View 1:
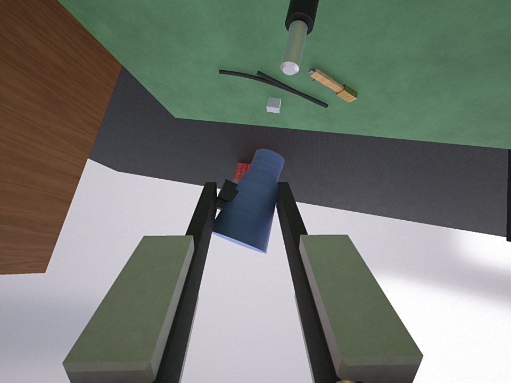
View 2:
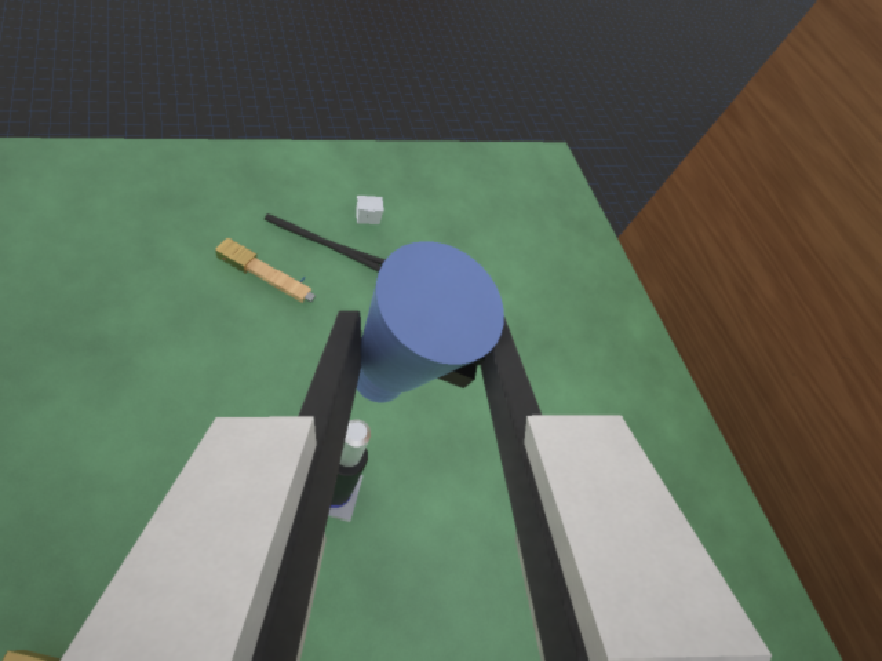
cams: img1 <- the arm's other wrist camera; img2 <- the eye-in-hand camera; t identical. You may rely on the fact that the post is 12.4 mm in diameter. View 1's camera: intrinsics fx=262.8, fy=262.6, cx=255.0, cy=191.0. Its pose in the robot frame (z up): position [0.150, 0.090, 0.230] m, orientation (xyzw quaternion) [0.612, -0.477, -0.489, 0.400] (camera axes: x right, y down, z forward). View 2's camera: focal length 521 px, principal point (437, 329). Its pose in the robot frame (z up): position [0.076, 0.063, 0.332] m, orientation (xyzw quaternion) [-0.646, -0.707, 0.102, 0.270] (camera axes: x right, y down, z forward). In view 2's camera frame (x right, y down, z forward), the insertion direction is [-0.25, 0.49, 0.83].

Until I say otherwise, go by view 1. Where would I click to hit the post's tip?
(289, 70)
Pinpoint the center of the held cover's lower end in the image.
(270, 156)
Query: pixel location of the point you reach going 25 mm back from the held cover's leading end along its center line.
(255, 194)
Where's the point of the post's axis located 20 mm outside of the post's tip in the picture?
(283, 97)
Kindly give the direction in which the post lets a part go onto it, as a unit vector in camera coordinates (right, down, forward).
[0.22, -0.95, 0.20]
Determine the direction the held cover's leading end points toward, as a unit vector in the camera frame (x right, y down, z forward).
[0.35, -0.90, 0.25]
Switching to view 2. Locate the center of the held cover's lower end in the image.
(378, 376)
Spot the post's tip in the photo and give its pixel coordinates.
(357, 431)
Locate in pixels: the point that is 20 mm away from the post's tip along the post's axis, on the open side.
(363, 414)
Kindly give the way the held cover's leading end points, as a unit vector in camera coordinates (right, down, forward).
[-0.38, 0.42, 0.82]
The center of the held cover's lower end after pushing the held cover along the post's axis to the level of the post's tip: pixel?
(356, 436)
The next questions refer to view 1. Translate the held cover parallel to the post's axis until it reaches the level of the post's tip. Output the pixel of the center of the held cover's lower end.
(289, 68)
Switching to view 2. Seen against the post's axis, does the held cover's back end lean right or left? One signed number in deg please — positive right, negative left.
8.7
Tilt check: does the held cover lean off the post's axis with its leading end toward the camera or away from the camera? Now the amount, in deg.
0.9° away
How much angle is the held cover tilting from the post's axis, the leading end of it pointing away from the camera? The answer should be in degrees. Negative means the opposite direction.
0.9
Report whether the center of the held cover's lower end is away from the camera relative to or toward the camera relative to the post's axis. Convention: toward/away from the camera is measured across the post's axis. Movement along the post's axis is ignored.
Toward
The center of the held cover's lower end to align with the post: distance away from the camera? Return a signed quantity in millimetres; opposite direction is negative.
2.2
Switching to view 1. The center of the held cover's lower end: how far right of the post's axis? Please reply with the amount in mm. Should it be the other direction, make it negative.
0.1
